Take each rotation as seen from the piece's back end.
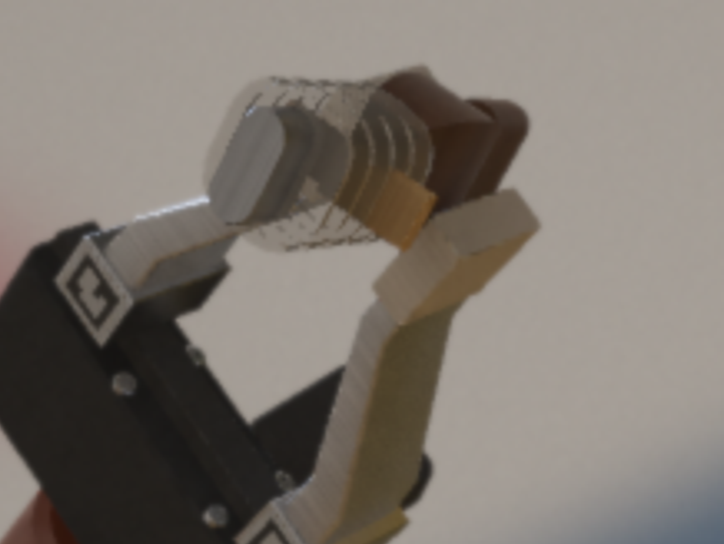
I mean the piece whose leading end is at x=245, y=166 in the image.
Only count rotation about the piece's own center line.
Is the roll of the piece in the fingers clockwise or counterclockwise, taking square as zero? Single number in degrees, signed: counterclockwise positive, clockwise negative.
-19
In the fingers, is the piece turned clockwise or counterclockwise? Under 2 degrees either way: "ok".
Clockwise
